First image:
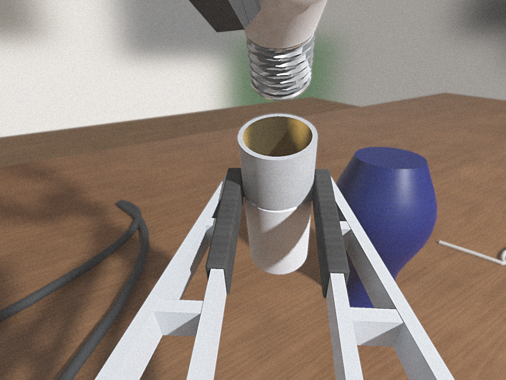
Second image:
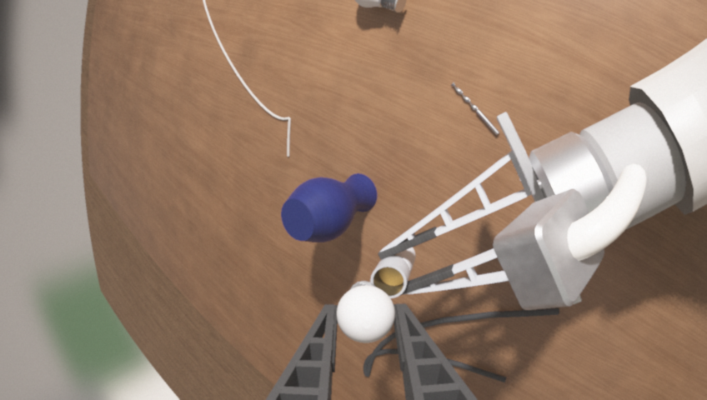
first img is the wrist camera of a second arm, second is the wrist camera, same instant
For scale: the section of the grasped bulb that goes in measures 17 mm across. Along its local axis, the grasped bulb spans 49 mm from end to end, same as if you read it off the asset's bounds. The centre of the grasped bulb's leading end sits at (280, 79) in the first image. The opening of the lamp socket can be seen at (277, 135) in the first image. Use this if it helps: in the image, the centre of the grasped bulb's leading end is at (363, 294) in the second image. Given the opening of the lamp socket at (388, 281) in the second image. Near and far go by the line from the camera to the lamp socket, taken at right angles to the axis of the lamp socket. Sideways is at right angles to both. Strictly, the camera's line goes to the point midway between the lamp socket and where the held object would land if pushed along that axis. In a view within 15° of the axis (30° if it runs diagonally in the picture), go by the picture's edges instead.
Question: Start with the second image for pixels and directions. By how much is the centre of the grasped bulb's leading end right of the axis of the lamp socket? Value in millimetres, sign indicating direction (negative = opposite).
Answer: -8.8

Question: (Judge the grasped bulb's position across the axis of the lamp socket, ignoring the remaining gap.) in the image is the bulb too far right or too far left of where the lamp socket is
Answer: too far left

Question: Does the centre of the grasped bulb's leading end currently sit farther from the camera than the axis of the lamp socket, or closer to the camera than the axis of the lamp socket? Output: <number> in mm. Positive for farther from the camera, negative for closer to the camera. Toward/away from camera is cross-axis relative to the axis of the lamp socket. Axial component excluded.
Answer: +10.6

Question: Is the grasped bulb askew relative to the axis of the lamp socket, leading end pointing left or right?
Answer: Left

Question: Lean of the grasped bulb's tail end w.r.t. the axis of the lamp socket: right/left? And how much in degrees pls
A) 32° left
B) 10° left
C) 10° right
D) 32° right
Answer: C

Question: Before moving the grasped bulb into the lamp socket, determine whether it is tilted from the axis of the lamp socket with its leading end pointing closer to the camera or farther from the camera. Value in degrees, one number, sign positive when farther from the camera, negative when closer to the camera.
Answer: +14
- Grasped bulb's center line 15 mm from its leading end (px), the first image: (279, 31)
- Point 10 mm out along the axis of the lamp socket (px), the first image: (276, 101)
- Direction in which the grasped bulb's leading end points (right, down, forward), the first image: [0.07, 0.48, 0.87]
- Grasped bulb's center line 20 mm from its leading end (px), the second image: (364, 304)
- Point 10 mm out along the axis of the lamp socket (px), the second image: (385, 288)
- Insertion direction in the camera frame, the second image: [0.26, -0.15, 0.95]
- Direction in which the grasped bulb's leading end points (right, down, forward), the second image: [0.00, -0.01, 1.00]
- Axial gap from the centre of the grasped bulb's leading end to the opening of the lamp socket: 8.8 mm
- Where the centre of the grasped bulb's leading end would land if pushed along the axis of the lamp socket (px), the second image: (367, 288)
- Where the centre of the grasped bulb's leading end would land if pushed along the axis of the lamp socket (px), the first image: (280, 107)

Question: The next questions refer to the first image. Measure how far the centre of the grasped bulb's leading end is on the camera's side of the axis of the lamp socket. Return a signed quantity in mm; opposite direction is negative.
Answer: -13.8

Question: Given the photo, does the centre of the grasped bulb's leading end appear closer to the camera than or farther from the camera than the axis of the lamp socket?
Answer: Farther
